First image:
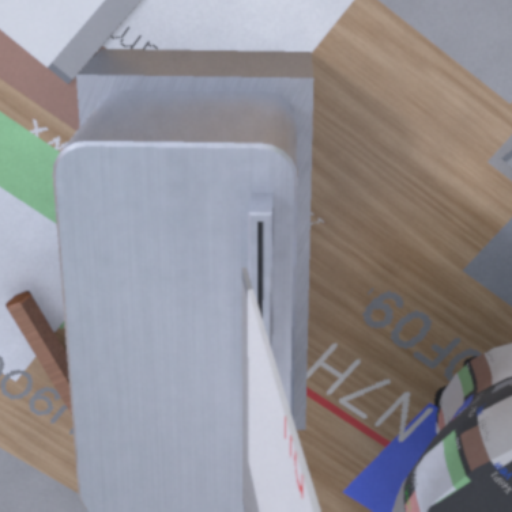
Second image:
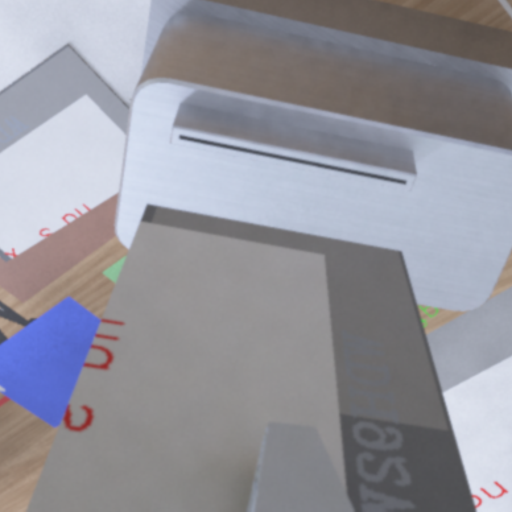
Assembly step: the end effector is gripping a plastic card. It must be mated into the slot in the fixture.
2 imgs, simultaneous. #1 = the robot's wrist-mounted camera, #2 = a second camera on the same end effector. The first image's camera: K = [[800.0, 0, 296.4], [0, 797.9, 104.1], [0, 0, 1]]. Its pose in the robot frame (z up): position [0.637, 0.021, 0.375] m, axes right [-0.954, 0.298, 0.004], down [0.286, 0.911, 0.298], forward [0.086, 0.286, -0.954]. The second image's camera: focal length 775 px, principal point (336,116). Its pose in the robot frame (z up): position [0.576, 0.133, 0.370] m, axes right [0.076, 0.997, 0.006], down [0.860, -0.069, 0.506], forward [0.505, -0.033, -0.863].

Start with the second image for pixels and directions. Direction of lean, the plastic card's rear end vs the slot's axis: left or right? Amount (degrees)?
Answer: 2° right
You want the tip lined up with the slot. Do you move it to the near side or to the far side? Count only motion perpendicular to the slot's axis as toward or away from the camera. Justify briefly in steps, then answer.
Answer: The second image: tip at (276,229), slot at (294,160)
The first image: tip at (244,389), slot at (260,331)
Let g be the gap along the axis, d the offset away from the second image's camera, and s the offset to the right in the second image
s ≈ -2.7 mm
In the second image it looks 14.6 mm out along the axis: 0.56 g + 0.83 d + 0.01 s = 14.6
In the first image it looks -2.3 mm across the axis (right is positive): -0.98 d + 0.2 s = -2.3
Solving: g = 23.5 mm, d = 1.8 mm
Answer: near side
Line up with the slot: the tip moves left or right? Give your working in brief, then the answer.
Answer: Tip at (276,229), slot at (294,160)
Gap along the axis ≈ 23.6 mm
Pushed straight in, it lands at (282,165)
Its miss has a component of 11.5 px left
Scale that way ≈ 4.28 px/mm
Offset = 11.5 / 4.28 = 2.7 mm
Answer: right
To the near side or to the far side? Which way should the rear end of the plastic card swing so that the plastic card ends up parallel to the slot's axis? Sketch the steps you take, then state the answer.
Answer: If it were straight, the plastic card would be seen about 39° from end-on
It's seen about 27° from end-on
Its rear end leans 39 - 27 = 12° to the near side, so its tip points to the far side
Answer: far side
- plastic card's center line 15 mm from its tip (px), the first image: (256,443)
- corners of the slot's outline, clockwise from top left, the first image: (257,225), (263,226), (262,428), (257,428)
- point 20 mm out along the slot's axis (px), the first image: (256,388)
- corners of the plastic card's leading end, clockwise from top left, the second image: (153,204), (395,249), (394,253), (153,208)
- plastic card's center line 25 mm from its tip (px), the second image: (275,294)
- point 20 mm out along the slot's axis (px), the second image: (291,212)
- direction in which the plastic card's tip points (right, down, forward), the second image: [-0.06, -0.32, 0.94]
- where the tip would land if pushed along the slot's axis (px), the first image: (250,322)
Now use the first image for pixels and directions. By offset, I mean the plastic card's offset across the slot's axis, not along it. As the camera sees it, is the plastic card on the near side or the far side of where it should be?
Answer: the near side
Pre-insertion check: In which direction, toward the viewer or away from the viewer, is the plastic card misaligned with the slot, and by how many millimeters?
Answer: Toward the viewer, 2.3 mm
